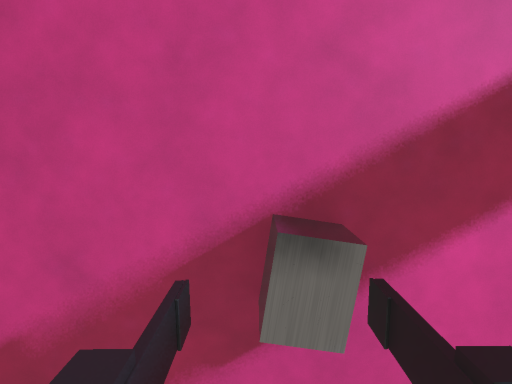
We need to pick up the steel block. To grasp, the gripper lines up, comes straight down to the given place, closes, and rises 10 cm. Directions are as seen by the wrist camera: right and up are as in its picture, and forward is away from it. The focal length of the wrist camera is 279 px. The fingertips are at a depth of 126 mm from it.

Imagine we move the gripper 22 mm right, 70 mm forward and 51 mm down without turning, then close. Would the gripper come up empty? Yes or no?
Yes
